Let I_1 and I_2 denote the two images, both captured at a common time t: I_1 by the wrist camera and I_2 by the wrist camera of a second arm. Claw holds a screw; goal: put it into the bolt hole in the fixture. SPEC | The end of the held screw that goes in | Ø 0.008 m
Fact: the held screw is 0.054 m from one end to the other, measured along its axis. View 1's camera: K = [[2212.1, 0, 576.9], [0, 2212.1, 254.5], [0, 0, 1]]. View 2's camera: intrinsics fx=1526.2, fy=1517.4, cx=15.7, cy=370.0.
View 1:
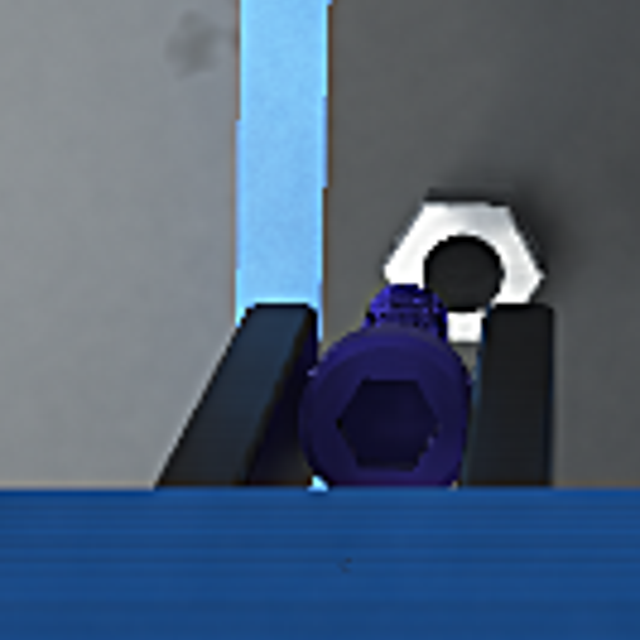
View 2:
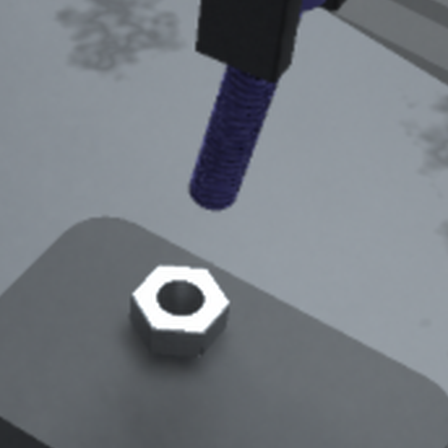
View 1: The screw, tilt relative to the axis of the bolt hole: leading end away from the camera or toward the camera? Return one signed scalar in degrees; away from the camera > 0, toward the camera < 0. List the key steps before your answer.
If it were straight, the screw would be seen about 17° from end-on
It's seen about 8° from end-on
Its rear end leans 17 - 8 = 9° toward the camera, so its leading end points away from the camera
Final answer: +9
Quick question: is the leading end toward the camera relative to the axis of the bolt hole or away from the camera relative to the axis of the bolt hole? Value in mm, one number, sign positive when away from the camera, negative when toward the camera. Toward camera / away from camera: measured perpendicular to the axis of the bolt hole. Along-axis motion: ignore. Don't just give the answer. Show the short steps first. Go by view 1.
View 1: leading end at (407, 324), bolt hole at (463, 274)
View 2: leading end at (212, 192), bolt hole at (180, 298)
Let g be the gap along the axis, d the offset away from view 1's camera, and s the offset to the right in view 1
s ≈ -4.2 mm
In view 1 it looks 5.5 mm out along the axis: 0.27 g + 0.96 d + 0.03 s = 5.5
In view 2 it looks 17.3 mm out along the axis: 0.66 g + 0.47 d - 0.59 s = 17.3
Solving: g = 22.9 mm, d = -0.6 mm
Final answer: -0.6
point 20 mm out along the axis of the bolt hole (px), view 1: (452, 330)
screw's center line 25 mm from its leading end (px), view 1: (399, 363)
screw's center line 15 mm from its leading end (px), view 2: (232, 132)
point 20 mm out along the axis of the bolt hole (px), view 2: (190, 216)
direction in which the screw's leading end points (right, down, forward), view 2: [-0.09, 0.50, 0.86]
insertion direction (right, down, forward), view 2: [0.01, 0.62, 0.79]
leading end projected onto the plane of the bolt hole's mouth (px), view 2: (199, 287)
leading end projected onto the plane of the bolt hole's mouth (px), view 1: (424, 260)
